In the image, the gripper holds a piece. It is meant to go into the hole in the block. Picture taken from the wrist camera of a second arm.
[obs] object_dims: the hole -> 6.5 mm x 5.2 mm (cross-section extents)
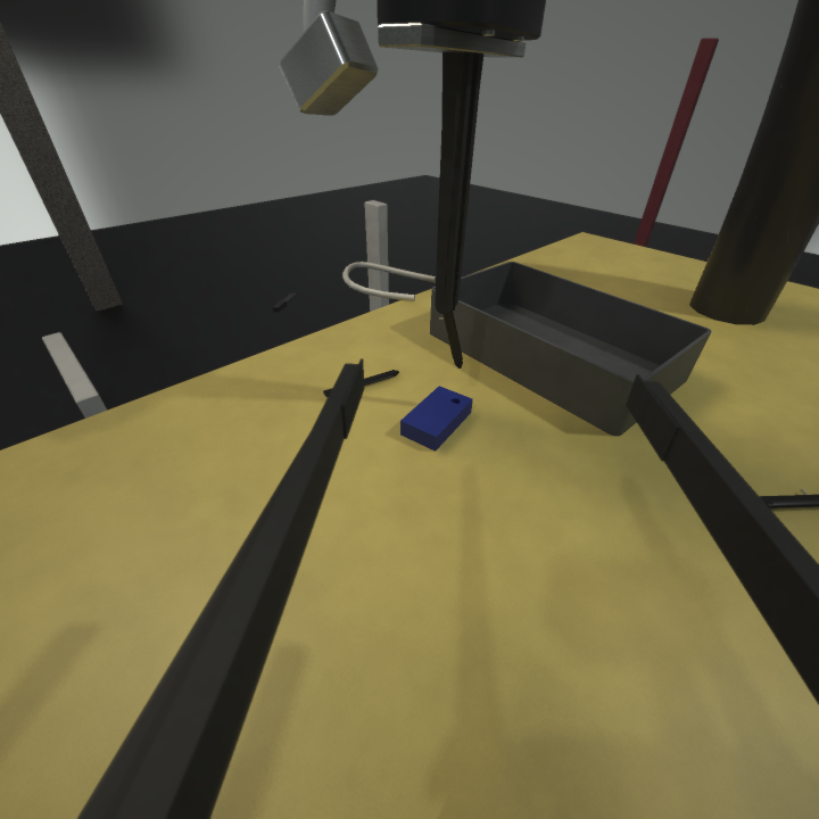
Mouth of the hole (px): [455, 401]
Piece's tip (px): [459, 367]
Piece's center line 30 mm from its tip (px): [450, 326]
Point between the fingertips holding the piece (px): [446, 310]
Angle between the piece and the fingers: 17°
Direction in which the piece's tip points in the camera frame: [0.25, 0.83, 0.50]
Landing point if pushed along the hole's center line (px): [457, 393]
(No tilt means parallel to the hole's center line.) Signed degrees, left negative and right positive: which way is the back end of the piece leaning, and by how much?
-16°
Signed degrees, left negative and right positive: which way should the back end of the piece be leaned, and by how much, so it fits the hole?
+16°
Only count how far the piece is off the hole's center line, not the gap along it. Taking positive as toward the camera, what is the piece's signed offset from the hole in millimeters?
-8.9 mm
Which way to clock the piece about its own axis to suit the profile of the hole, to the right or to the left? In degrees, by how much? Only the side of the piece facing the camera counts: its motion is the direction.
Hard to tell from this view: probably between 37° left and 16° right. A closer look or another angle would help.
